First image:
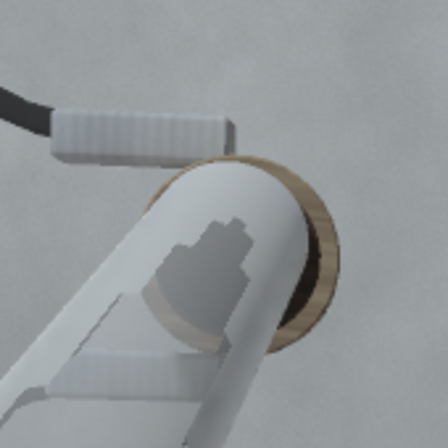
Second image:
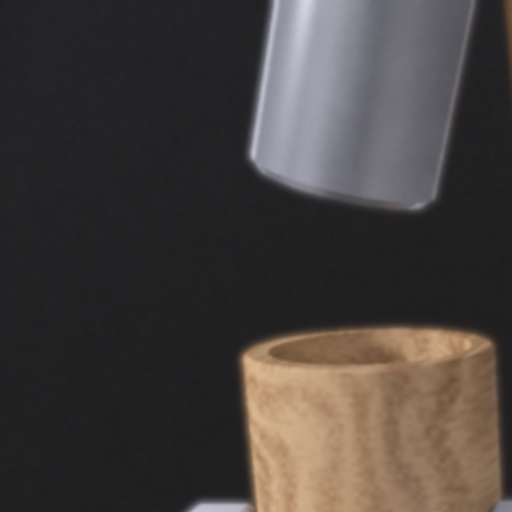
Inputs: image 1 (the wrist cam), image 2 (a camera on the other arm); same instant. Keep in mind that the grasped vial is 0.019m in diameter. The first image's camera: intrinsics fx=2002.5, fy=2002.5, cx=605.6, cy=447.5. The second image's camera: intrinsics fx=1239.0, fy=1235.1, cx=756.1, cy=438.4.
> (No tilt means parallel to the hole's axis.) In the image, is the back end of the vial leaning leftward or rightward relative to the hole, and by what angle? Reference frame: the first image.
Leftward, 5°
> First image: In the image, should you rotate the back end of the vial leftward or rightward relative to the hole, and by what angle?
Rightward, 5°
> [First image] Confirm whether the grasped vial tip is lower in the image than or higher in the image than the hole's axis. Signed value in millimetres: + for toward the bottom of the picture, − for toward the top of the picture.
-1.8
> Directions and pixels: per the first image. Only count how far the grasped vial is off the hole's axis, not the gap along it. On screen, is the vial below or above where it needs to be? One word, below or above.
above
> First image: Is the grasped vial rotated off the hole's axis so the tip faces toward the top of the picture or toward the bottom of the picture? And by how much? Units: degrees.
15 degrees up
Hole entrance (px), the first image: [237, 257]
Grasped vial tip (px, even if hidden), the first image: [231, 237]
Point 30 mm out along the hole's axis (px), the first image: [226, 248]
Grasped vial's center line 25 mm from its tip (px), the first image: [199, 286]
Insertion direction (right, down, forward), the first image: [-0.14, -0.06, 0.99]
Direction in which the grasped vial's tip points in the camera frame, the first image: [-0.04, -0.32, 0.95]
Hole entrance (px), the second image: [372, 347]
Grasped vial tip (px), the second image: [343, 184]
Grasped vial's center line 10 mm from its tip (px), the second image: [360, 92]
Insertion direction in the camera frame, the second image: [-0.01, 0.97, 0.24]
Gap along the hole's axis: 17.7 mm
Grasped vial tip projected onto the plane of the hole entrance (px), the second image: [355, 347]
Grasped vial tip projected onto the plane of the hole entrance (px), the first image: [237, 243]
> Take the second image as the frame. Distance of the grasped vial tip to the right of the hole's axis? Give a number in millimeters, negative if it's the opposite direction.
-1.7
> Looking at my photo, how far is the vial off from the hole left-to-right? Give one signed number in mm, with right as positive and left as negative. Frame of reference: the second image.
-1.7 mm
